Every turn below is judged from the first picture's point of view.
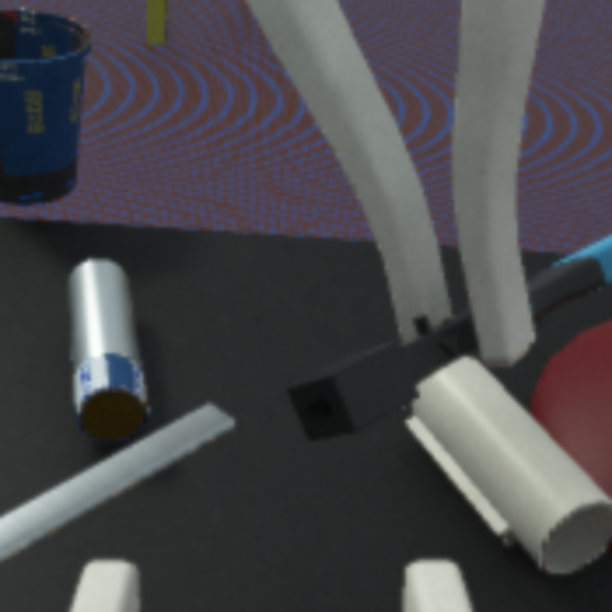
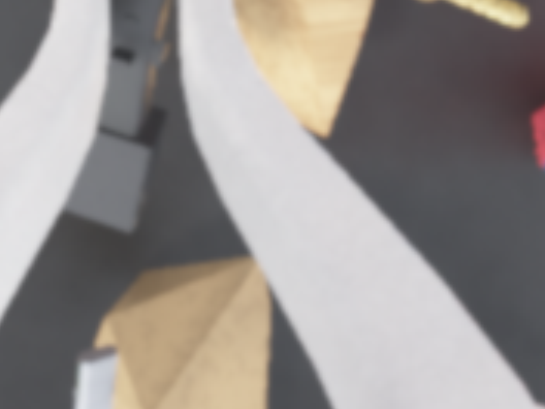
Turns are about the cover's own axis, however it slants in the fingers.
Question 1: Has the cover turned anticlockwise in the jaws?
yes

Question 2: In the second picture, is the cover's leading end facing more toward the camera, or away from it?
away

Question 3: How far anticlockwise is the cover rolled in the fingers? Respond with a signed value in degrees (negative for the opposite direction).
15

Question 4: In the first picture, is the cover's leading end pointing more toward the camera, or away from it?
toward
